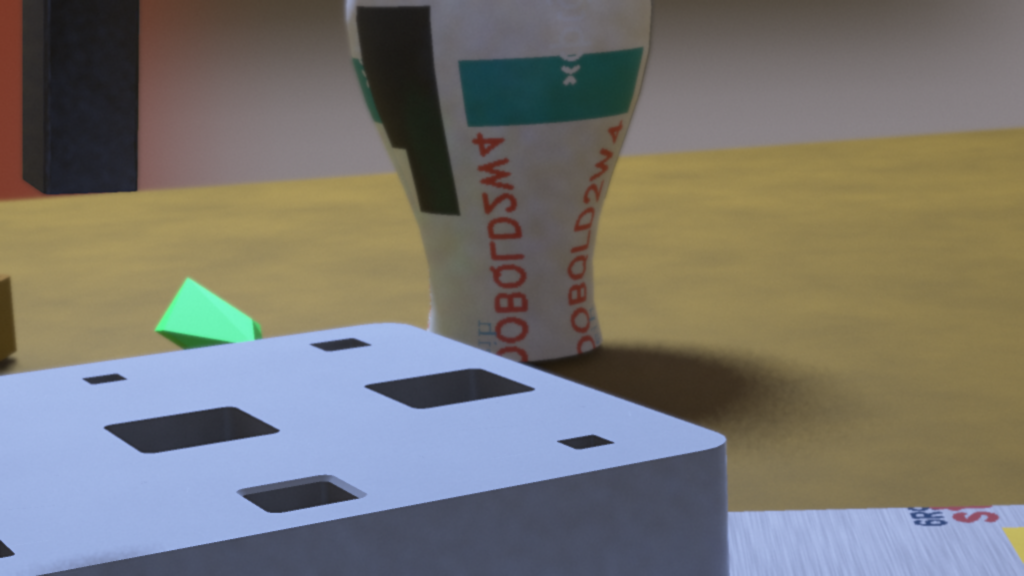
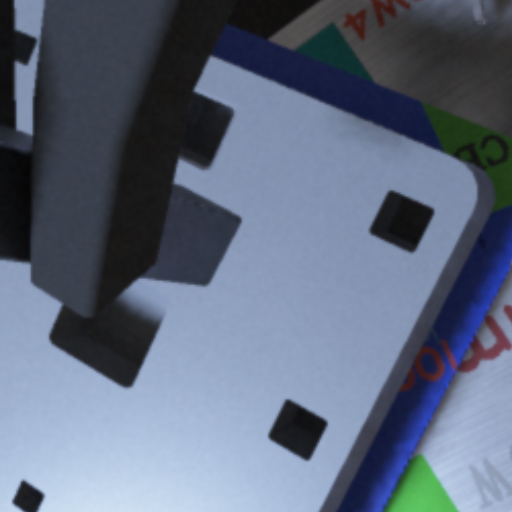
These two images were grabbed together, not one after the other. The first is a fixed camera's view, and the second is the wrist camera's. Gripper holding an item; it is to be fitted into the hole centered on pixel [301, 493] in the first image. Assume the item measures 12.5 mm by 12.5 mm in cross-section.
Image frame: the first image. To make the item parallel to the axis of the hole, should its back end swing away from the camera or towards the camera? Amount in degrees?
Away, 3°
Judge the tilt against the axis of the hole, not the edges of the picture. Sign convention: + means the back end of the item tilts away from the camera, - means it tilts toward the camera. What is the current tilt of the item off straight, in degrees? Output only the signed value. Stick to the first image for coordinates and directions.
-3
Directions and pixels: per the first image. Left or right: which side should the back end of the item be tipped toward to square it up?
Left
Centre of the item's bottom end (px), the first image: (79, 185)
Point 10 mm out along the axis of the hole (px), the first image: (296, 421)
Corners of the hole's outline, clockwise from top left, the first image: (239, 490), (326, 475), (364, 495), (274, 512)
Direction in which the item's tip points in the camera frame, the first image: [-0.05, 0.97, 0.22]
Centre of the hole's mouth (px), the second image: (193, 126)
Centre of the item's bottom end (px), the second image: (192, 235)
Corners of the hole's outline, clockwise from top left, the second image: (179, 84), (235, 109), (208, 168), (154, 143)
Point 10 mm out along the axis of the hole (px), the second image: (175, 122)
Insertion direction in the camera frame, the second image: [0.49, 0.00, 0.87]
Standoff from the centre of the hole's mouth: 43.3 mm
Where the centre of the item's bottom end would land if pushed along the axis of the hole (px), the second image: (270, 232)
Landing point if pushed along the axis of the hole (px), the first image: (105, 501)
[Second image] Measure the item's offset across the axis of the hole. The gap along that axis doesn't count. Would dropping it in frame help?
No
